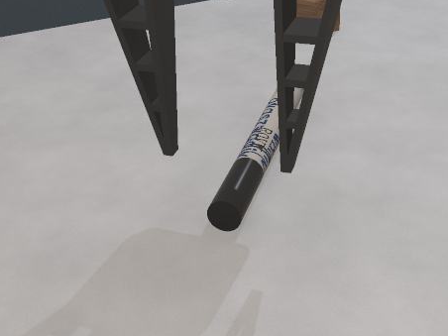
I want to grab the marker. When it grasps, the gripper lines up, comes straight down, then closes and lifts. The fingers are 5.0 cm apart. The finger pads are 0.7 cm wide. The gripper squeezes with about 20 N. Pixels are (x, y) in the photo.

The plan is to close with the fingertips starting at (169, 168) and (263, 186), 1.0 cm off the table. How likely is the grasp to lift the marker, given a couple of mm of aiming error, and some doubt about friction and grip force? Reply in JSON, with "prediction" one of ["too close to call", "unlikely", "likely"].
{"prediction": "too close to call"}
